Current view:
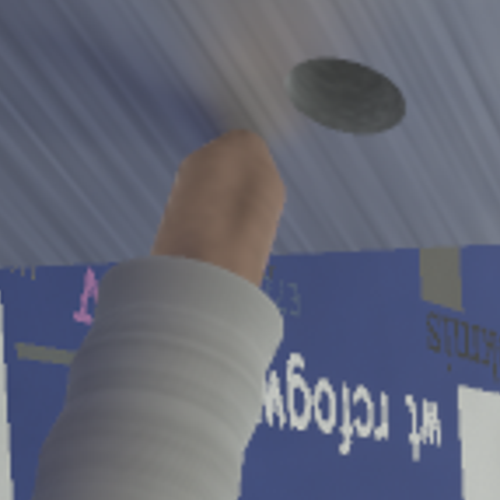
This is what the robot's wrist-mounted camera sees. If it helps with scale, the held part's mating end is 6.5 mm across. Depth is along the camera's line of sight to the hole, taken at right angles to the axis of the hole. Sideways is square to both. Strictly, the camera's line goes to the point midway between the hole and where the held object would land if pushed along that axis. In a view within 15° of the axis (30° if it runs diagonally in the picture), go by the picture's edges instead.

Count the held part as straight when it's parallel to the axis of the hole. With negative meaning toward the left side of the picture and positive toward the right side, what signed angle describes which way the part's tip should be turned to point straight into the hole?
-2°
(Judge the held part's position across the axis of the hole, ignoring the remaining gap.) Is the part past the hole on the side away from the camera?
Yes
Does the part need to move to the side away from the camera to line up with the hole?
No
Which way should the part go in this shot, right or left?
It should go right.
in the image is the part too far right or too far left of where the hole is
too far left
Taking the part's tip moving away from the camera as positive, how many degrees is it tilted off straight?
3°
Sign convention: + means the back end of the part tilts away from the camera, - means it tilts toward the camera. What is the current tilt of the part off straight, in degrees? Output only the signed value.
-3
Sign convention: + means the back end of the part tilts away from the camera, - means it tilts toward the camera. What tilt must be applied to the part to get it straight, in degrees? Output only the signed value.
+3
